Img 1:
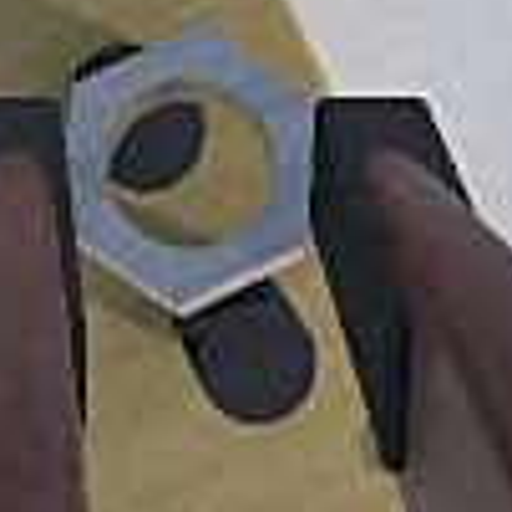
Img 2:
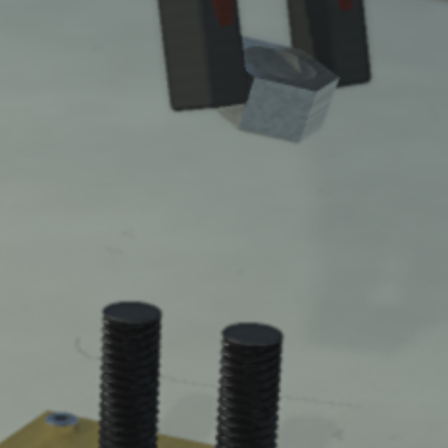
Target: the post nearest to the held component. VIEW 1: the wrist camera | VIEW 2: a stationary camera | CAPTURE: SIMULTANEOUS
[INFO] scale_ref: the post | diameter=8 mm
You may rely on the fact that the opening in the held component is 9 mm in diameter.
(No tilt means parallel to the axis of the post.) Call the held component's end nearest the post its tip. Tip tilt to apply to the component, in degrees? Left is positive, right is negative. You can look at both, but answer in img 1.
+5°
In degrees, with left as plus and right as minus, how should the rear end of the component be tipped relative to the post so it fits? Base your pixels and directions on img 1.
-5°
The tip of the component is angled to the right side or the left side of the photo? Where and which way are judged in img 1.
It is angled to the right side.
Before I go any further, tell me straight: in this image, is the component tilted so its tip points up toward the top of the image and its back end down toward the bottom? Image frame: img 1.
No
